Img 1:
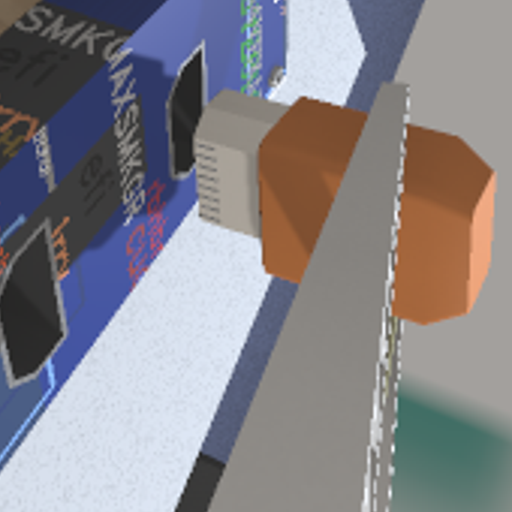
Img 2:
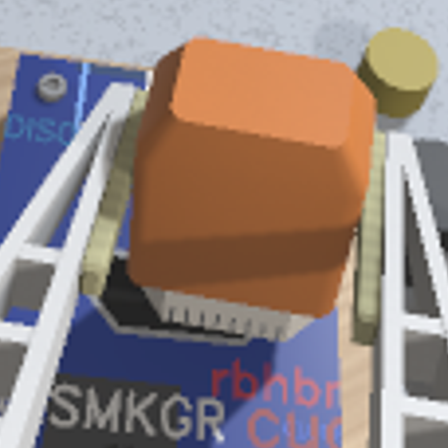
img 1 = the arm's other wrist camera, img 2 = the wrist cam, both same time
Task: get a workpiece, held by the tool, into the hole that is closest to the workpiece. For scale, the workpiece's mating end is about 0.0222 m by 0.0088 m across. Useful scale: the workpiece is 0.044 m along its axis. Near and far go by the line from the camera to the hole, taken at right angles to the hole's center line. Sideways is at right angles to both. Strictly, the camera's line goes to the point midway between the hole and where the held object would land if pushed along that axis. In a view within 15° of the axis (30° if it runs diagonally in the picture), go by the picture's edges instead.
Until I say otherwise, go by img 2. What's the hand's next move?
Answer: Swing the workpiece's rear end 6° to the right and 3° further from the camera, pivoting on its leading end. Turn it 8° anticlockwise, as seen from its rear end. Shift the workpiece 5.6 mm to the left. Then push it straight in.
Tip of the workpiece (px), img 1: (211, 162)
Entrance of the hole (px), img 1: (188, 118)
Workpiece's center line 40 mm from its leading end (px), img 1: (452, 233)
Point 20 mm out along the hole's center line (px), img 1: (303, 160)
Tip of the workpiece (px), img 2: (229, 297)
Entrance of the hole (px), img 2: (182, 297)
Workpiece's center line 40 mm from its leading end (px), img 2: (260, 114)
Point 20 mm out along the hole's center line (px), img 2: (212, 215)
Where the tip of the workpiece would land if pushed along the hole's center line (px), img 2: (220, 317)
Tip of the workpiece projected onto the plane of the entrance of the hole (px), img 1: (182, 151)
